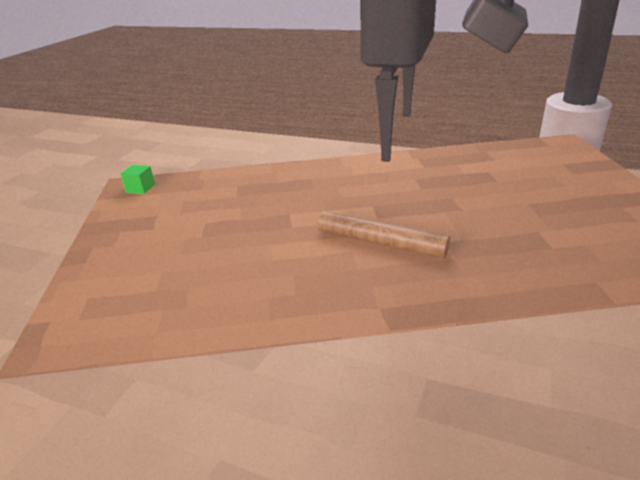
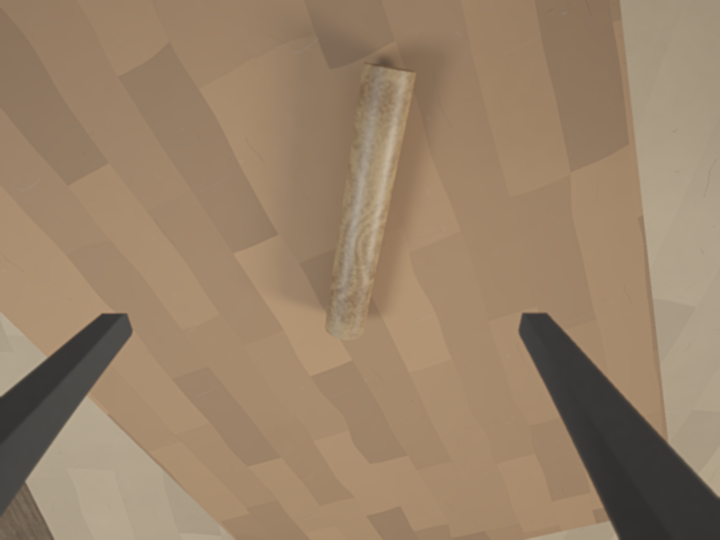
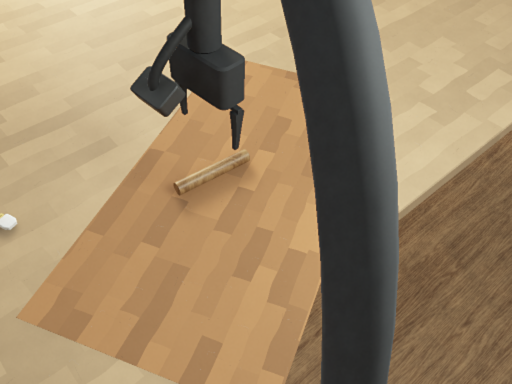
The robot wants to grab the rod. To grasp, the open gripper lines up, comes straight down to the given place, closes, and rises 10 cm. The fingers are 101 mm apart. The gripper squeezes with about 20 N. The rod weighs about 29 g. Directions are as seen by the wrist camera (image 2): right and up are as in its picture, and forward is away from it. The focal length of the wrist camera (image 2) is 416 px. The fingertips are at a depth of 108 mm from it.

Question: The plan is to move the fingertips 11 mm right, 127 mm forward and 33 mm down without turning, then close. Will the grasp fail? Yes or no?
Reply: Yes
